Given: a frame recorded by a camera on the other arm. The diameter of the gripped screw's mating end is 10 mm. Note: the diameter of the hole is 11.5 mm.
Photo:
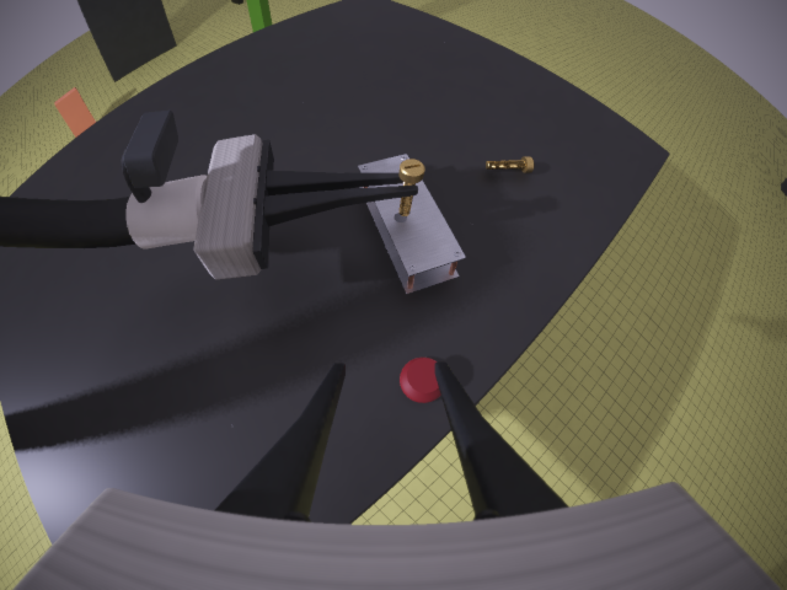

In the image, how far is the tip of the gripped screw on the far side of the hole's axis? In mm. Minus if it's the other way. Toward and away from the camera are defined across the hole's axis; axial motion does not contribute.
+1
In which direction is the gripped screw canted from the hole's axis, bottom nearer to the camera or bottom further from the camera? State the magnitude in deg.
1° nearer
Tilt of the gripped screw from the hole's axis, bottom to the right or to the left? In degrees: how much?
4° left
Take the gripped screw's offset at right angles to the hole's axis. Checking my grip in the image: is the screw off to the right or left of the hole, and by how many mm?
Right, 3 mm
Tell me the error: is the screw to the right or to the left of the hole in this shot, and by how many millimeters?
To the right, 3 millimeters
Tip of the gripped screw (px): (404,212)
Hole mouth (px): (400,217)
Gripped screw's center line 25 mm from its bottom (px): (407,192)
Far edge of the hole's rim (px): (400,212)
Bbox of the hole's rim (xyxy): [394, 212, 407, 222]
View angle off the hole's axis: 38°
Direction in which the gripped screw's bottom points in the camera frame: [-0.09, 0.45, 0.89]
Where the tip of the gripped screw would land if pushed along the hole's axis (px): (403,217)
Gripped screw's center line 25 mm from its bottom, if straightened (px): (405,193)
